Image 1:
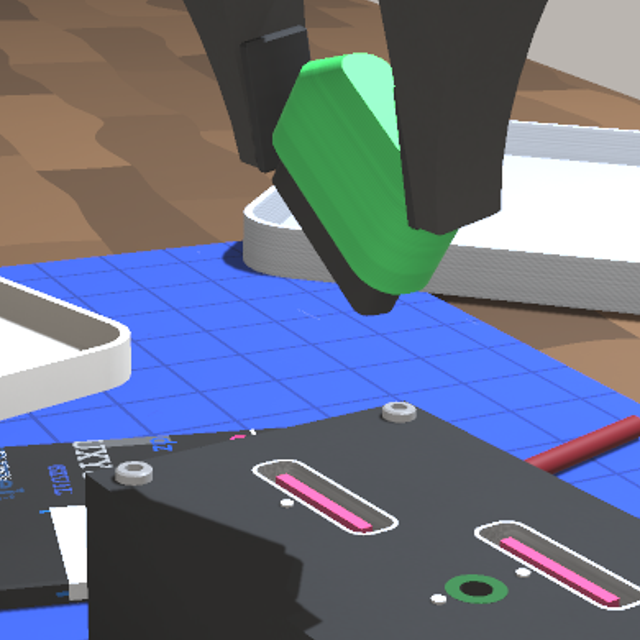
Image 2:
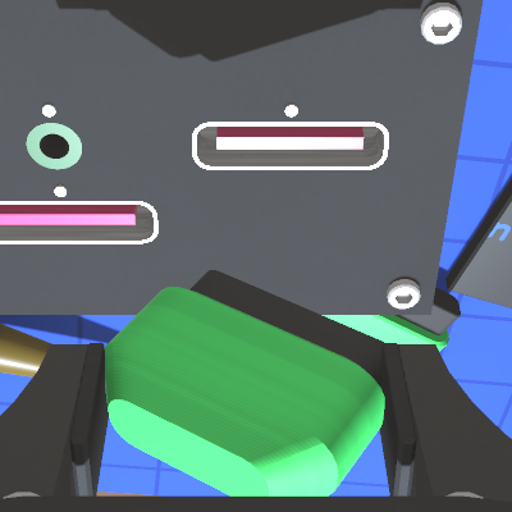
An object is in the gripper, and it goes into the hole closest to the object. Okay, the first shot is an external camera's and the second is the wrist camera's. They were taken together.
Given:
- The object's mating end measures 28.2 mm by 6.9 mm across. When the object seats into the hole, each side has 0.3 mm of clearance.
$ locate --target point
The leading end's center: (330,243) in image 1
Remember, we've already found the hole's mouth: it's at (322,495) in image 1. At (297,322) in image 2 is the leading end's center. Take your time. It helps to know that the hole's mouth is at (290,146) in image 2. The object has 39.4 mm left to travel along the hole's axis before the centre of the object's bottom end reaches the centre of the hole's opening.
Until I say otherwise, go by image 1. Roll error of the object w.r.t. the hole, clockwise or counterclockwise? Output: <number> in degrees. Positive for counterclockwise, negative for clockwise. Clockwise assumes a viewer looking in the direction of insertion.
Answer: 0
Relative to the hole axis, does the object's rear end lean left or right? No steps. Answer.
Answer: right
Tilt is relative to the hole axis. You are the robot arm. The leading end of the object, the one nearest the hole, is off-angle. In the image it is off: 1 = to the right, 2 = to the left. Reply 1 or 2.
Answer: 2
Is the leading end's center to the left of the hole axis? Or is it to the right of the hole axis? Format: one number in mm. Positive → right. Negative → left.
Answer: 0.0
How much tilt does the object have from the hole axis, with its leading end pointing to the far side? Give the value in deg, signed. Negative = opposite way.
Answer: 27
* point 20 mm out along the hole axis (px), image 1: (326,370)
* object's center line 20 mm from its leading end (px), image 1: (382,140)
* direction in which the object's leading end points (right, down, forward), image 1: [-0.36, 0.64, 0.68]
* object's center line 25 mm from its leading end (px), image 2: (188,449)
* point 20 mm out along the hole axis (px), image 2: (294,228)
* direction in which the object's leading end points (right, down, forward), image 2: [0.54, -0.62, 0.57]
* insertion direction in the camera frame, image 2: [0.00, -0.73, 0.69]
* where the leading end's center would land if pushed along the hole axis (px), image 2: (288,145)
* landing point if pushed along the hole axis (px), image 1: (322,496)
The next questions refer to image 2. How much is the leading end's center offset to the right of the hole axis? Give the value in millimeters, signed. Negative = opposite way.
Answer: -0.2
